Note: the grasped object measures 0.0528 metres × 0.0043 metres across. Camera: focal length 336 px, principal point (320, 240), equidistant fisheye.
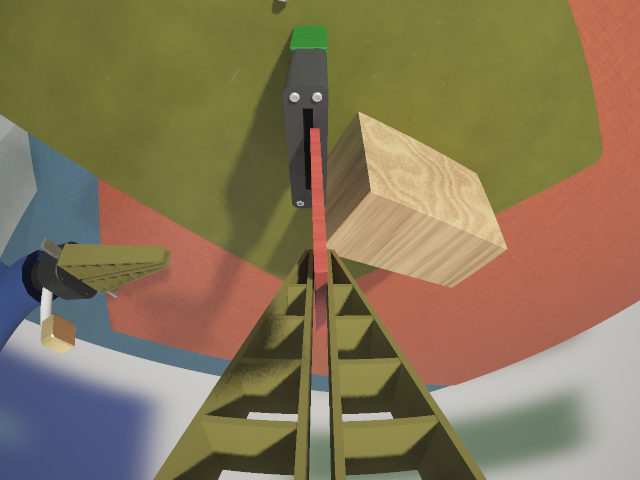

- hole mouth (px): (308, 152)
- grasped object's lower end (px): (315, 169)
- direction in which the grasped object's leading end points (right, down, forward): [-0.04, -0.80, 0.60]
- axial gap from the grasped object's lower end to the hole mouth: 3.4 mm
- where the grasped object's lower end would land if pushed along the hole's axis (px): (315, 165)

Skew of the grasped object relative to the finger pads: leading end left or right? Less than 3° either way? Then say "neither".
neither

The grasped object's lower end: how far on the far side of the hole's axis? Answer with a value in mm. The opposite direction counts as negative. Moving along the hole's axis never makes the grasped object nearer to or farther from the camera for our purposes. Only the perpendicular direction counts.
8.7

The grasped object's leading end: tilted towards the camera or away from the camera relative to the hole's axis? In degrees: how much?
0°

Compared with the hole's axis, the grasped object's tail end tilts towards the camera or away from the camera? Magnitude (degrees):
0°

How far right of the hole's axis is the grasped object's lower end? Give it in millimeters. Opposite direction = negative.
3.5

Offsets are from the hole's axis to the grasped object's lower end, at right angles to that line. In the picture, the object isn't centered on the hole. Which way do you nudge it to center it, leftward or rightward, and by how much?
Leftward, 3.5 mm

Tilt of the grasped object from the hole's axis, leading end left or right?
left

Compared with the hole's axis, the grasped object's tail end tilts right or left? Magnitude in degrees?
2° right
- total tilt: 2°
